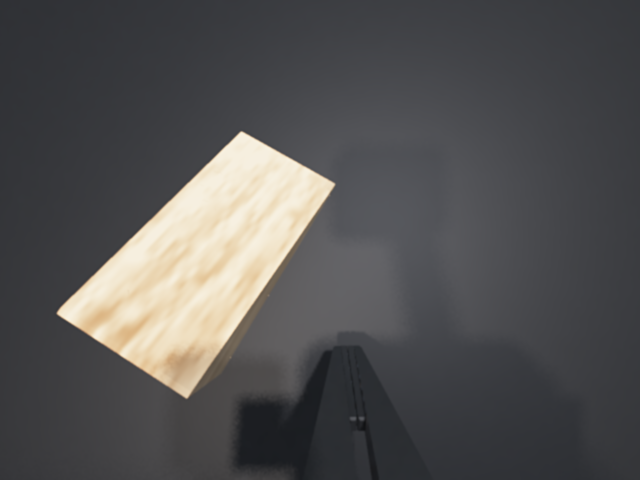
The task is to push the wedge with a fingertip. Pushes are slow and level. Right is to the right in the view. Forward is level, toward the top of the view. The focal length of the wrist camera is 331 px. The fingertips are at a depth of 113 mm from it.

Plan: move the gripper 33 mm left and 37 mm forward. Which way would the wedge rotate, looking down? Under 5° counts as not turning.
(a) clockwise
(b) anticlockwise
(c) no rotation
b

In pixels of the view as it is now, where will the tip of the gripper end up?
(254, 242)

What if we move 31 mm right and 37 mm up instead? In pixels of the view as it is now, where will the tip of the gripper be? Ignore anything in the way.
(496, 372)
